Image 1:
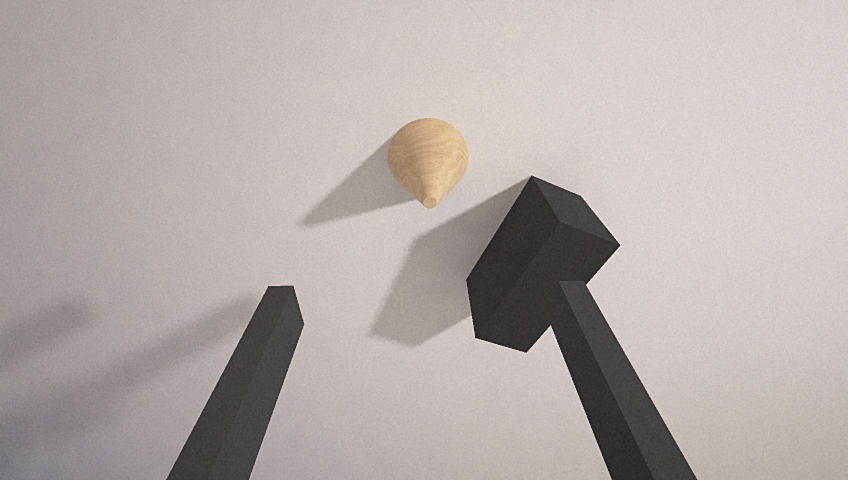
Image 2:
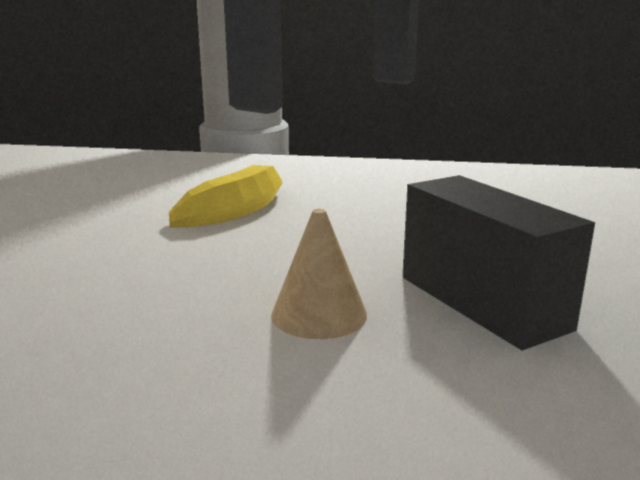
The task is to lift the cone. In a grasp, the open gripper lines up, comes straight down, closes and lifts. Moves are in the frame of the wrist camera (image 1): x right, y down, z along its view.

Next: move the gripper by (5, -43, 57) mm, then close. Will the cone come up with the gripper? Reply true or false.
true

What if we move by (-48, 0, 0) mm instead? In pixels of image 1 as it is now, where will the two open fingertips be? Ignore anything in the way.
(158, 301) and (409, 297)

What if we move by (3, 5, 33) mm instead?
(332, 300) and (530, 297)

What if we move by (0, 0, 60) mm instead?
(341, 281) and (509, 278)

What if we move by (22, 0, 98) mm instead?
(392, 274) and (531, 271)

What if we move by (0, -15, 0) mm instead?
(300, 258) and (551, 254)

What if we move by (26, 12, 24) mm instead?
(385, 321) and (595, 317)

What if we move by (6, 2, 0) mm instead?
(316, 308) and (568, 304)

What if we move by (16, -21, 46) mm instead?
(368, 239) and (551, 236)
